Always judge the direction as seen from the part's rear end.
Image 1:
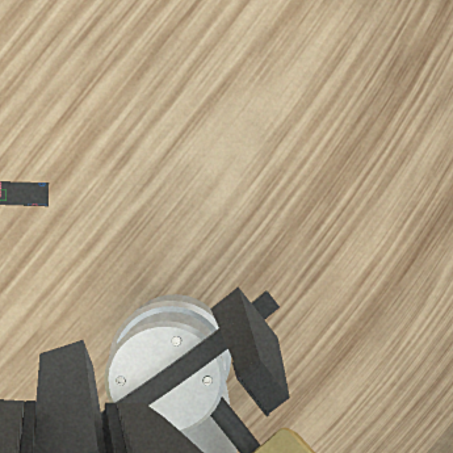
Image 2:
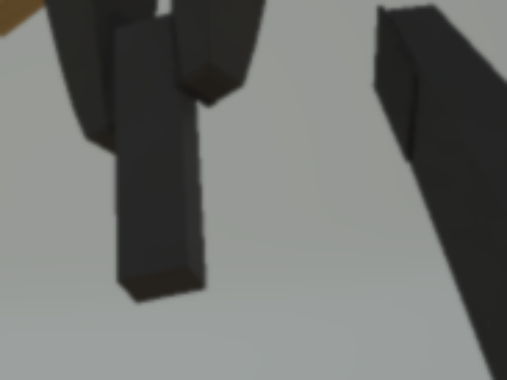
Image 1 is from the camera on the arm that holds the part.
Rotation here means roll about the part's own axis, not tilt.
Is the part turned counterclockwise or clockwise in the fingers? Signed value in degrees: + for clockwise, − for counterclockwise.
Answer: -22
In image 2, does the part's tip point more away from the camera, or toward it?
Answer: Toward
